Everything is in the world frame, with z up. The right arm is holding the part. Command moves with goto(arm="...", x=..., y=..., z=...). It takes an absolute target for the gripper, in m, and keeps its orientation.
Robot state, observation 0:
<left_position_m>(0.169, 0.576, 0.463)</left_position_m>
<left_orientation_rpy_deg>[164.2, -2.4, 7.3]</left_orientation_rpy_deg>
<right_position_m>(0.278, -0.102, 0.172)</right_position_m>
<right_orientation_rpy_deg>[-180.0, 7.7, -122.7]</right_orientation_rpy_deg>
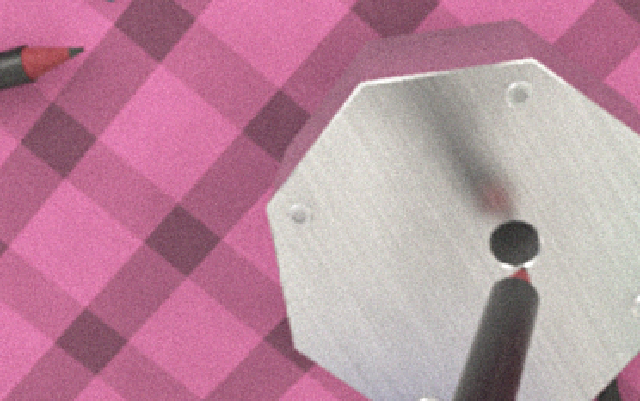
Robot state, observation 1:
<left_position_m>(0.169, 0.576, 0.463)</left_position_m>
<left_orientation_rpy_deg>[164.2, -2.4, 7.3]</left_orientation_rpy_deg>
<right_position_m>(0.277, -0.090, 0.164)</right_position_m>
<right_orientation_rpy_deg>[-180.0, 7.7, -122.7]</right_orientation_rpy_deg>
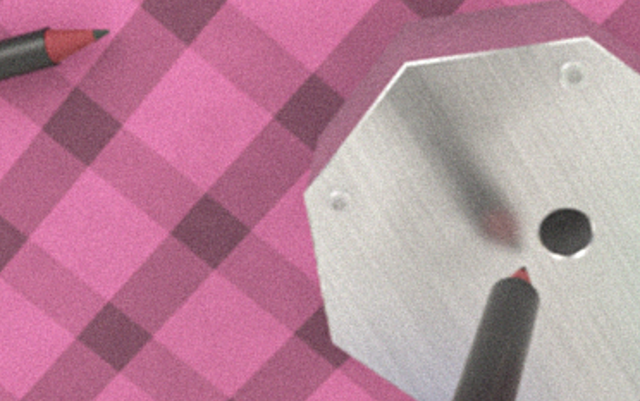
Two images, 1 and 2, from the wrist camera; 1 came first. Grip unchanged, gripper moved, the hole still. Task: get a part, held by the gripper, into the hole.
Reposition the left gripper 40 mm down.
goto(arm="left", x=0.169, y=0.576, z=0.423)
